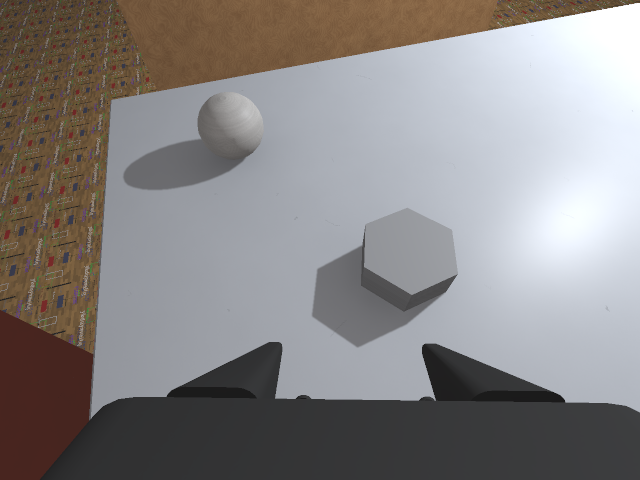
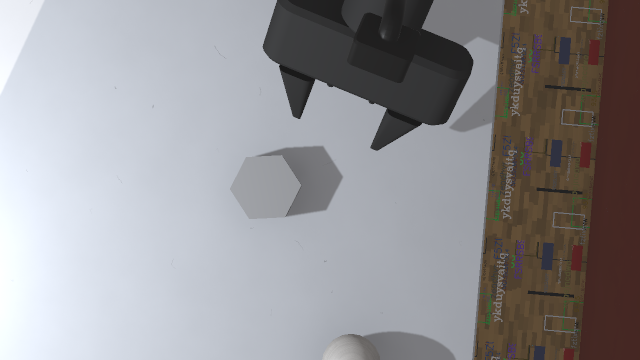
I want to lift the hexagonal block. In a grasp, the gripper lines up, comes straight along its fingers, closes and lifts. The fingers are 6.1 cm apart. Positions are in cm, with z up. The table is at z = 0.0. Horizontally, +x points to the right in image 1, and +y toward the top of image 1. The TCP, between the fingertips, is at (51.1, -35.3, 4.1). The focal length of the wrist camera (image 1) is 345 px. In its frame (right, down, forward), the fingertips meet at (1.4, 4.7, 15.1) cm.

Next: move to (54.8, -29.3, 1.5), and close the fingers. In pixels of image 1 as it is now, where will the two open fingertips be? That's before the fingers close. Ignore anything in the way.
(354, 258) and (458, 259)

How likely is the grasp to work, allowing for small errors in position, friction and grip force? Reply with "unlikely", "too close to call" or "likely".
likely

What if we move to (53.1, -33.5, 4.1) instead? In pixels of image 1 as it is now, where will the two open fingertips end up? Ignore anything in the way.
(328, 310) and (460, 311)

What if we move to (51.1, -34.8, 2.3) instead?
(287, 349) and (412, 350)
